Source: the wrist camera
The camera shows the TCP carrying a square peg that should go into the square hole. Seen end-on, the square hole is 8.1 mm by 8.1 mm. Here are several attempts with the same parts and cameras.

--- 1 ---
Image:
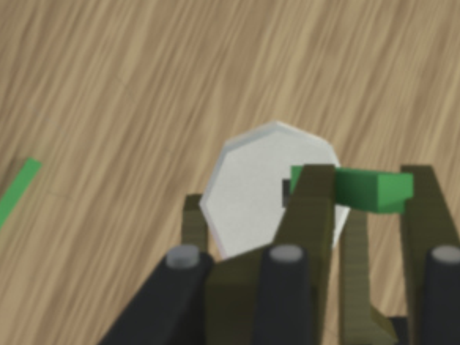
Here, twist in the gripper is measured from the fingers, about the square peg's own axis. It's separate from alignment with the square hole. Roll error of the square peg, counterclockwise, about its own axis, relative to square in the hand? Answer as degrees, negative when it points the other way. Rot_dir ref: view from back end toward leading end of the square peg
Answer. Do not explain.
1

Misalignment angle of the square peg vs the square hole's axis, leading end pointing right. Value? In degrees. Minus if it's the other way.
-14

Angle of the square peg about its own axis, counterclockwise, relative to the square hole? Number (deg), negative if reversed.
-1

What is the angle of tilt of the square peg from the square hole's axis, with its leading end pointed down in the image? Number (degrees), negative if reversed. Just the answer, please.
4

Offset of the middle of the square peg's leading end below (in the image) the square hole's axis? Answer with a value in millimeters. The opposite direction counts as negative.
-6.6

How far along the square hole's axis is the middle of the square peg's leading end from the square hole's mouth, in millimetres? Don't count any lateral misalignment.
Can't tell exactly from nearly end-on: roughly 6 to 28 mm. A look from the side would help.

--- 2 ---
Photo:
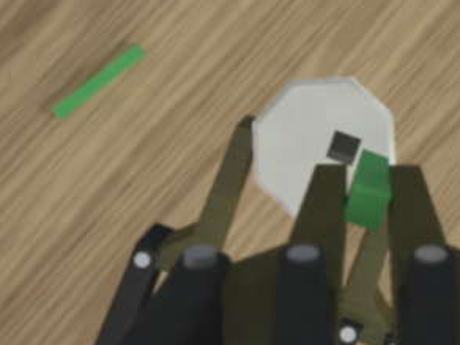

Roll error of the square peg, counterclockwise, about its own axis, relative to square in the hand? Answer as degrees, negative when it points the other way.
-19

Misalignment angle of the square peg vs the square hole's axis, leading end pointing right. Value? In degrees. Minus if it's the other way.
1

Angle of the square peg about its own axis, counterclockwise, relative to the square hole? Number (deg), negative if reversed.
0

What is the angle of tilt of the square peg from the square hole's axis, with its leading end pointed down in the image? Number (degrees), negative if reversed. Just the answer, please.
-1

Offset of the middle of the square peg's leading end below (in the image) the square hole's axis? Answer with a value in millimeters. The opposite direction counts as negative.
2.7

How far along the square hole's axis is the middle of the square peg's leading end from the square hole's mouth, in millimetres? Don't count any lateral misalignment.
Can't tell exactly from nearly end-on: roughly 2 to 24 mm. A look from the side would help.

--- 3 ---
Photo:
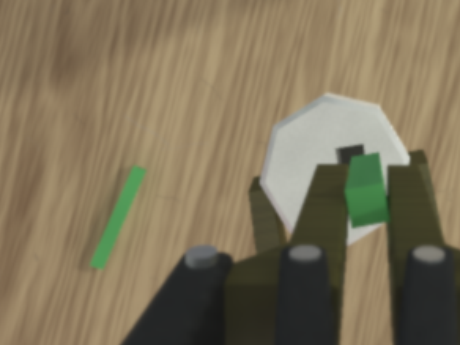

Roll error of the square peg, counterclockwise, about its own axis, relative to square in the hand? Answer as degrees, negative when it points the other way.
11

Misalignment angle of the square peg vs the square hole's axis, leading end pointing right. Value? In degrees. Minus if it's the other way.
0

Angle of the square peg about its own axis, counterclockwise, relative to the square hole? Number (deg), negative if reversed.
1

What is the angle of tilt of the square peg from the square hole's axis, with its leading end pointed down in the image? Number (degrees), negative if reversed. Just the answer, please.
0

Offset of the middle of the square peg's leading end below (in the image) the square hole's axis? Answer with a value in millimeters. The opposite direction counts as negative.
-0.3

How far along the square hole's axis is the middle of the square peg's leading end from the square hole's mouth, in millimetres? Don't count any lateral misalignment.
Can't tell exactly from nearly end-on: roughly 3 to 25 mm. A look from the side would help.

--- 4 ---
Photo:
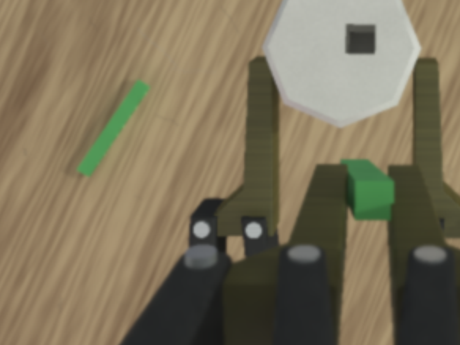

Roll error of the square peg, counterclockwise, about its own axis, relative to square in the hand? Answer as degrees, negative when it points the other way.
0

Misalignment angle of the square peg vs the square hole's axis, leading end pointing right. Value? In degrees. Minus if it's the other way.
-6

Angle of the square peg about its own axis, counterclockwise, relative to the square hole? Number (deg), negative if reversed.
0

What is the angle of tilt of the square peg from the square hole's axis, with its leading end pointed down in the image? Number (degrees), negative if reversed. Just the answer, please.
0

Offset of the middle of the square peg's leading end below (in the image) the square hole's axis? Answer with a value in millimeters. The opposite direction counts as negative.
34.8

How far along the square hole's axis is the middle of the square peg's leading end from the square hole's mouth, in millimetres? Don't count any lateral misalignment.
Can't tell exactly from nearly end-on: roughly 0 to 13 mm. A look from the side would help.

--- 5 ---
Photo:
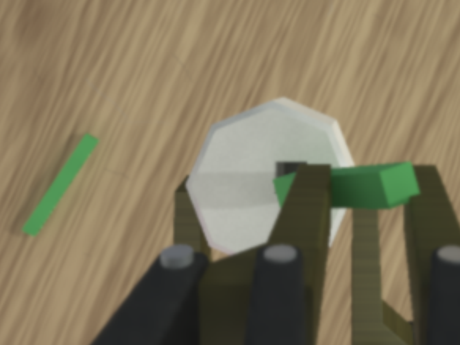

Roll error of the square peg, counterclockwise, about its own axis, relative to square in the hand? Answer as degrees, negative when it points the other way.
18

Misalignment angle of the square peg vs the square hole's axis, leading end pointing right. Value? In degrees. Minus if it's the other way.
-28

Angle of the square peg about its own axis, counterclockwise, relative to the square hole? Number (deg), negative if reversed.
16

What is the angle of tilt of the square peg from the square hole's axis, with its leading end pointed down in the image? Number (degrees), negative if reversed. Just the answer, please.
8

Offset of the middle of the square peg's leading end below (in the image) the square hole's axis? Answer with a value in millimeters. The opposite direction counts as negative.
2.6

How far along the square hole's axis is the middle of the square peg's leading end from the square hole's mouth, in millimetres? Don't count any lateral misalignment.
Can't tell exactly from nearly end-on: roughly 0 to 6 mm. A look from the side would help.

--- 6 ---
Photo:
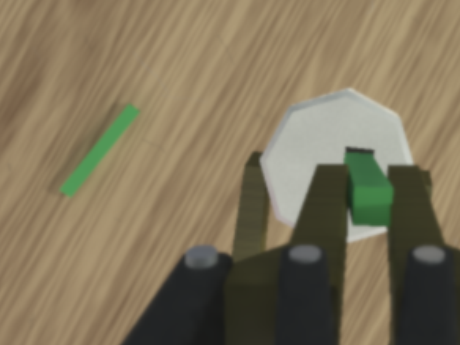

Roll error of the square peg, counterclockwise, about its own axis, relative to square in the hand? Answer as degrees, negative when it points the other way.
-2

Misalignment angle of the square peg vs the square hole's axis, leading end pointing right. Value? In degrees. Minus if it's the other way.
-4

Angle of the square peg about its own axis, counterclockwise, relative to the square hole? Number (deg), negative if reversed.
3

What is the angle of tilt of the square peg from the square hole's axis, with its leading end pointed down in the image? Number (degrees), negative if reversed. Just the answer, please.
0

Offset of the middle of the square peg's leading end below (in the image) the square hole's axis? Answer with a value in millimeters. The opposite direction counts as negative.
-0.3

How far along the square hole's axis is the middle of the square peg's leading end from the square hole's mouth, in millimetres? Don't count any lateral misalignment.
Can't tell exactly from nearly end-on: roughly 0 to 16 mm. A look from the side would help.

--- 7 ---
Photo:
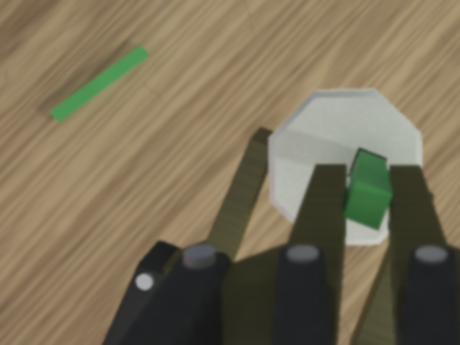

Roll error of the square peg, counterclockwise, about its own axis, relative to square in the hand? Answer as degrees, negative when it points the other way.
-21

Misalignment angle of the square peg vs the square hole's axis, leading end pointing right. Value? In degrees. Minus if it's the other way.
0

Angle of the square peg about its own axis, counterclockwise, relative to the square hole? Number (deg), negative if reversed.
0

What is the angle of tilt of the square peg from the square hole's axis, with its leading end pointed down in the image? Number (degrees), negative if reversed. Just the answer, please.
0

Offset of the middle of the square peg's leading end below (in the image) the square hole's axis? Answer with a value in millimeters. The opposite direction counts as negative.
-0.1

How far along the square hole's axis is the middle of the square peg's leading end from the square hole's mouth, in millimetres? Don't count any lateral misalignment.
Can't tell exactly from nearly end-on: roughly 0 to 7 mm. A look from the side would help.

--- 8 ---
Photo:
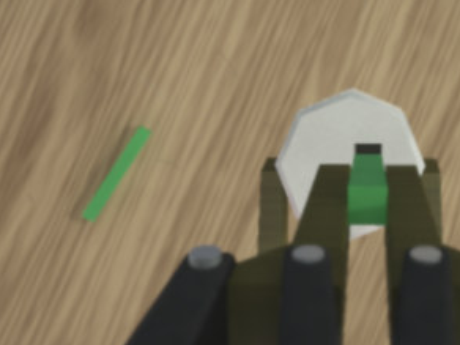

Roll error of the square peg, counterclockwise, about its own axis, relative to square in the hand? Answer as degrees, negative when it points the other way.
0

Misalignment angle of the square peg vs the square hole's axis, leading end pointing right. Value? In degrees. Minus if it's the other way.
0

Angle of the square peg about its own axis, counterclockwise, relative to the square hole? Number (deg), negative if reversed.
0

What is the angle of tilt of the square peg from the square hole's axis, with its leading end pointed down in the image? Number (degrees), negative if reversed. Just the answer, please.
0

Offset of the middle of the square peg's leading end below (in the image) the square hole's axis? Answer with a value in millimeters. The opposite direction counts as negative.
0.0

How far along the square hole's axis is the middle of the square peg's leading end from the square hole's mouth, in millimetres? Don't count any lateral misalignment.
Can't tell exactly from nearly end-on: roughly 6 to 28 mm. A look from the side would help.
